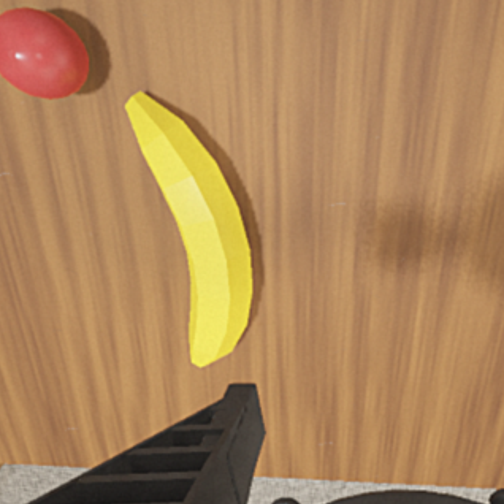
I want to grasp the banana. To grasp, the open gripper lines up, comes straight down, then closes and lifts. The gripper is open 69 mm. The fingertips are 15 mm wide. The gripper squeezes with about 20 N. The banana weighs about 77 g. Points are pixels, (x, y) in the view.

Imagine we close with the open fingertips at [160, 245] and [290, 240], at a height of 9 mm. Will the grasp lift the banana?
Yes.
